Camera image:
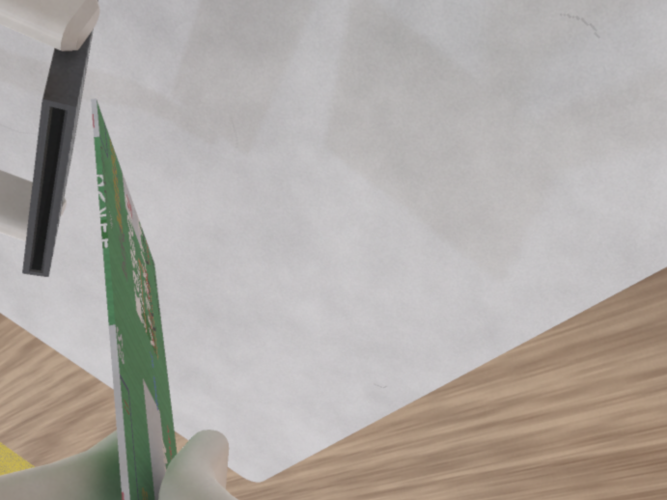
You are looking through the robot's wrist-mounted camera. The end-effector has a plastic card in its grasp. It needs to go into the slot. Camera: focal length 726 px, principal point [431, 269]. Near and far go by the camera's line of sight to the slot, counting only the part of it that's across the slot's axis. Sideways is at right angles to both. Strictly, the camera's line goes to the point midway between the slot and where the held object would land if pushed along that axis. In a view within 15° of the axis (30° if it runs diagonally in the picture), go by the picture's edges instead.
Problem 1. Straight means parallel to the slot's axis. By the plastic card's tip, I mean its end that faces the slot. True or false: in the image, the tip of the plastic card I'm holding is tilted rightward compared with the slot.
False

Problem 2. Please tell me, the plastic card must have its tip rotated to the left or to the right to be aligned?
To the right.

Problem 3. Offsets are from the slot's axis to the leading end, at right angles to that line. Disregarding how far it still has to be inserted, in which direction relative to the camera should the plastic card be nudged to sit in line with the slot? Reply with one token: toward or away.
away

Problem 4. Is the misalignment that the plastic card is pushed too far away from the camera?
No

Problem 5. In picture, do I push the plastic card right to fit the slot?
No

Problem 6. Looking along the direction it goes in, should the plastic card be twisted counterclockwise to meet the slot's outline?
No.

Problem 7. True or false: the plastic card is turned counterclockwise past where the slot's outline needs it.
True
